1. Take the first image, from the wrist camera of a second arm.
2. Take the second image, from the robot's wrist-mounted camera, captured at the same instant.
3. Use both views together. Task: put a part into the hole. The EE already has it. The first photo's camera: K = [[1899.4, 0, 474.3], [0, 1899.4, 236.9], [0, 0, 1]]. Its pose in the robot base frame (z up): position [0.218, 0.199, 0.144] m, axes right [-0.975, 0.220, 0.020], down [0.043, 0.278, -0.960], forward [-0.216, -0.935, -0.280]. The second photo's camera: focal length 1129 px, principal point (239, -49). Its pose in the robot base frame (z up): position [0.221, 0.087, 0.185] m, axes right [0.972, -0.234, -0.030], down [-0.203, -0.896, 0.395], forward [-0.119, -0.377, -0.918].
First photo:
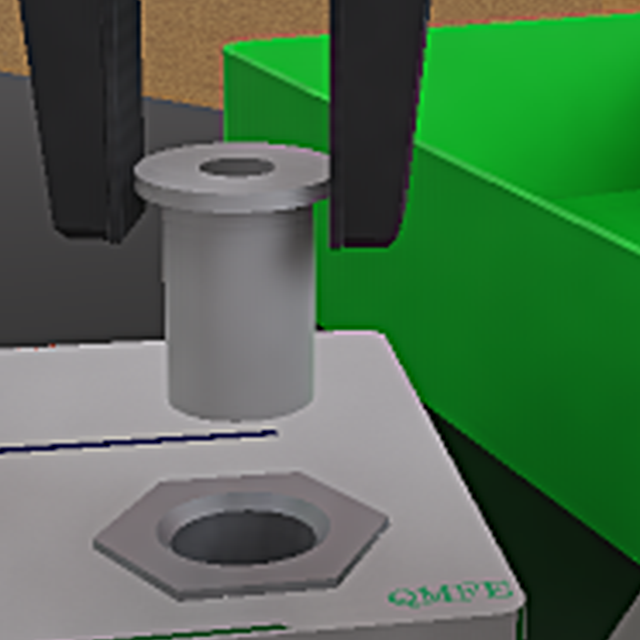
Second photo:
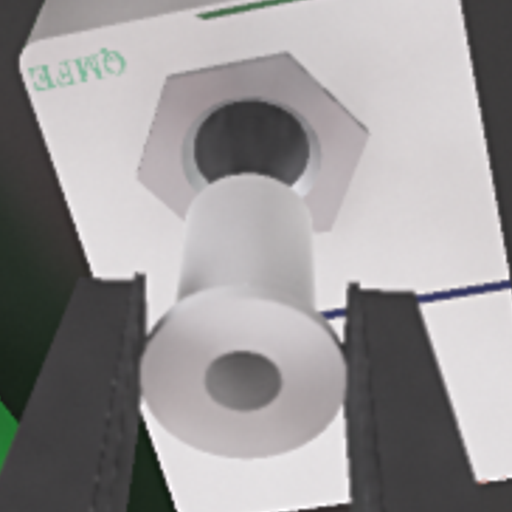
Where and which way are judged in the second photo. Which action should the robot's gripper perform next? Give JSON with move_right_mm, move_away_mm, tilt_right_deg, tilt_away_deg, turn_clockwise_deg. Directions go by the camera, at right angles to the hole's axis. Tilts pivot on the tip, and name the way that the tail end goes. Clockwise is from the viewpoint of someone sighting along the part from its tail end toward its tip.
{"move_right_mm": 0.0, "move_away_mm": 0.1, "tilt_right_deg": 0, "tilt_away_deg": 0, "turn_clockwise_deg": 0}
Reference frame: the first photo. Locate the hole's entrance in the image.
(243, 527)
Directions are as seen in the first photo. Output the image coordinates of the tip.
(241, 394)
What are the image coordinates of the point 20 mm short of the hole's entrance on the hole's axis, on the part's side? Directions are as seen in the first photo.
(241, 360)
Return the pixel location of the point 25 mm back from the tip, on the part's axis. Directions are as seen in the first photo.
(237, 176)
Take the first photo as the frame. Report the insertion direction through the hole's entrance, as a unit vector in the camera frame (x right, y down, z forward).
[-0.02, 0.96, 0.28]
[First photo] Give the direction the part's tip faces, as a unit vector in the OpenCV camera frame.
[-0.02, 0.96, 0.28]
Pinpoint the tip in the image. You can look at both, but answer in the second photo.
(248, 228)
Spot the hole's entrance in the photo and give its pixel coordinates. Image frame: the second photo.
(251, 157)
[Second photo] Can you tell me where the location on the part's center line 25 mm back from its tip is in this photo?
(243, 374)
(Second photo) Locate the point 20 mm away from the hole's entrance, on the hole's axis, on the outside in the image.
(247, 249)
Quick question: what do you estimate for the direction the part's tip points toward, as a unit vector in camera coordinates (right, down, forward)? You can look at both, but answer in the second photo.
[0.03, -0.39, 0.92]
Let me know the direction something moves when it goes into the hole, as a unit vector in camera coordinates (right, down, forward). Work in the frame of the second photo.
[0.03, -0.39, 0.92]
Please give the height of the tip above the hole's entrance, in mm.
16.0 mm
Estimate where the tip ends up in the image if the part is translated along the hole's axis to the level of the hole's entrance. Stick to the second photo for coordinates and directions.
(251, 157)
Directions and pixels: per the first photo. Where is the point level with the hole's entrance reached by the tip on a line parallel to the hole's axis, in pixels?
(243, 527)
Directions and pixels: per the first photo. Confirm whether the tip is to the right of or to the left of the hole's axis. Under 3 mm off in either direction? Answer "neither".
neither
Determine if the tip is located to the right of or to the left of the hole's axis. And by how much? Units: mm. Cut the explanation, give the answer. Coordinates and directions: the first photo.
0.0 mm
